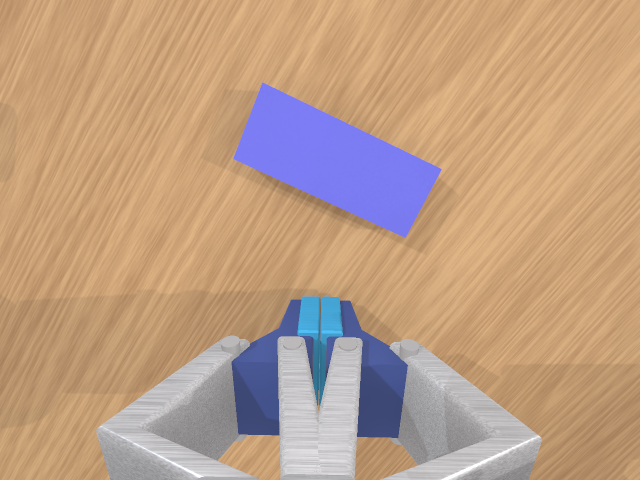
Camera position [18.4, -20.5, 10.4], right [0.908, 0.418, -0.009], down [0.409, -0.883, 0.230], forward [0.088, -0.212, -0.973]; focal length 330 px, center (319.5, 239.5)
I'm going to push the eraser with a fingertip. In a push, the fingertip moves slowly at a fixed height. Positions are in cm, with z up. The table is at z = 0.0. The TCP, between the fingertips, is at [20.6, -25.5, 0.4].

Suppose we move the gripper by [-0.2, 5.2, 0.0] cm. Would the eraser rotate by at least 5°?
Yes.
